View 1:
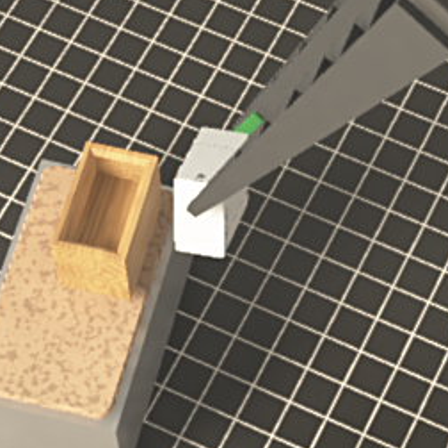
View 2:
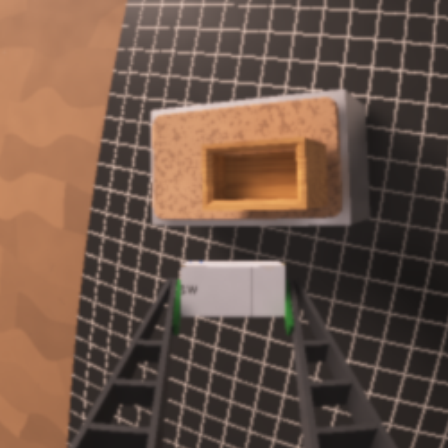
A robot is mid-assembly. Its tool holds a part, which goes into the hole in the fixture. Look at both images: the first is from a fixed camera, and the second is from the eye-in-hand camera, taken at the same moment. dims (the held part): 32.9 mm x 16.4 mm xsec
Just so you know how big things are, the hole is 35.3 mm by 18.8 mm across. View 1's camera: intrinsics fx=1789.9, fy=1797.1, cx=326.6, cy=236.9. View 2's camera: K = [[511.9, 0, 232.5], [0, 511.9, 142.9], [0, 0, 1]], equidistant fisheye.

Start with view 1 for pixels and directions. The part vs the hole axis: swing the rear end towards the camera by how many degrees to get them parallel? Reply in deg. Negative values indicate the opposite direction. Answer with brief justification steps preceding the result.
If it were straight, the part would be seen about 29° from end-on
It's seen about 55° from end-on
Its rear end leans 55 - 29 = 26° further from the camera, so its leading end points nearer to the camera
Final answer: 26
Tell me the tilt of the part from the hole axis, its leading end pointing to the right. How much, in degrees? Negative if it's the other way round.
-4
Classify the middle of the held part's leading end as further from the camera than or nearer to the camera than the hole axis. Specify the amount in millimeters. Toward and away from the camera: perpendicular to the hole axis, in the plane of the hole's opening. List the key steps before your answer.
View 1: leading end at (212, 226), hole at (105, 200)
View 2: leading end at (232, 283), hole at (251, 175)
Let g be the gap along the axis, d the offset away from view 1's camera, and s the offset to the right in view 1
s ≈ 35.8 mm
In view 1 it looks -14.5 mm out along the axis: 0.5 g + 0.86 d - 0.05 s = -14.5
In view 2 it looks 3.8 mm out along the axis: 0.39 g - 0.82 d - 0.42 s = 3.8
Solving: g = 7.7 mm, d = -19.3 mm
Final answer: 19.3 mm nearer
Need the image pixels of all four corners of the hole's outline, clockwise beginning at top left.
(93, 152), (144, 163), (116, 249), (64, 237)
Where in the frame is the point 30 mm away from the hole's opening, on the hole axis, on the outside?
(97, 155)
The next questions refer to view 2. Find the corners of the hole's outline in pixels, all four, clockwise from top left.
(209, 153), (295, 147), (296, 198), (210, 201)
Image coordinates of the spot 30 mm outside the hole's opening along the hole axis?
(215, 172)
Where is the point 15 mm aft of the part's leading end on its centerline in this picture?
(232, 287)
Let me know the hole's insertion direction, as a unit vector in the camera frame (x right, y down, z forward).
[0.43, 0.09, 0.90]
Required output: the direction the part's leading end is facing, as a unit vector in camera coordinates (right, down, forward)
[0.00, 0.19, 0.98]
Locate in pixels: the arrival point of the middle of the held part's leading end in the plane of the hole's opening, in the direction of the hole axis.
(241, 280)
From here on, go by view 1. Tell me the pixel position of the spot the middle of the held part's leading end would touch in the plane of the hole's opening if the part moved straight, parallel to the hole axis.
(212, 237)
